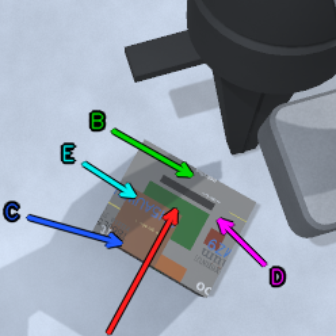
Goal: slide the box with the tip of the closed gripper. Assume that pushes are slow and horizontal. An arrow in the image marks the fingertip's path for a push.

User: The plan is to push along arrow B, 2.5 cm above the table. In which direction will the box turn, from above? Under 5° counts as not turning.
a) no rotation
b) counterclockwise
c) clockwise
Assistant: c
